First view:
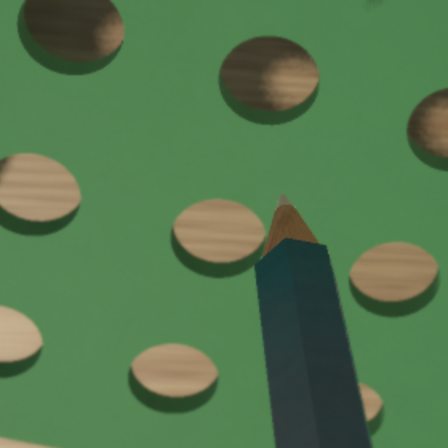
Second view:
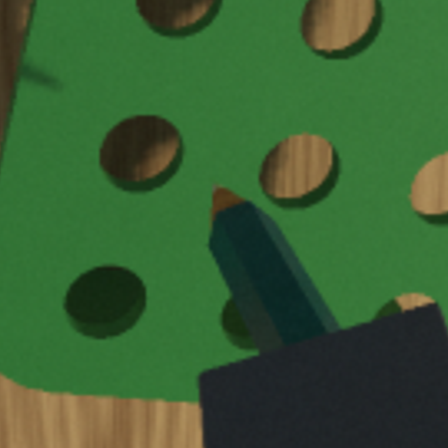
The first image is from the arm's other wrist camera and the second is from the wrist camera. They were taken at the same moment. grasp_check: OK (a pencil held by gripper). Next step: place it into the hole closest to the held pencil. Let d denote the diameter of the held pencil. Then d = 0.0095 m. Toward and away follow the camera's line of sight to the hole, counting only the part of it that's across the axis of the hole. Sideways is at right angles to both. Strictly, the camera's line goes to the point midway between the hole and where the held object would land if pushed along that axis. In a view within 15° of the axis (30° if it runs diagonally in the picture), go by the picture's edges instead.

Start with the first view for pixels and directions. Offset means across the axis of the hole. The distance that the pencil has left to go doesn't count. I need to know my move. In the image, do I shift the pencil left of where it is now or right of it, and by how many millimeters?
Left of it, 2.6 mm

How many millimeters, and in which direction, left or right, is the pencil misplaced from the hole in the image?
2.6 mm, right

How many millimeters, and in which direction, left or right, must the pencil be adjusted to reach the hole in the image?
2.6 mm, left

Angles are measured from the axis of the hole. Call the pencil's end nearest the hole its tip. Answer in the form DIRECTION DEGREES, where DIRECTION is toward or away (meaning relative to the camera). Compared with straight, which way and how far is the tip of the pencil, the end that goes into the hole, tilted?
away 3

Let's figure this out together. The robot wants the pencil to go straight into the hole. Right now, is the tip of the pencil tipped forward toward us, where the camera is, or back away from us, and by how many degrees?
Back away from us, 3 degrees.

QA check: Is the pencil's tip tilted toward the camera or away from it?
The tip is tilted 3° away from the camera.

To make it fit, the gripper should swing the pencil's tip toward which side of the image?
Right

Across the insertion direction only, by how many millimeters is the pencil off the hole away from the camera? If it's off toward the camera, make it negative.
+7.3 mm

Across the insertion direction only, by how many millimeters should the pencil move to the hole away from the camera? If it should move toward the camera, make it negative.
-7.3 mm
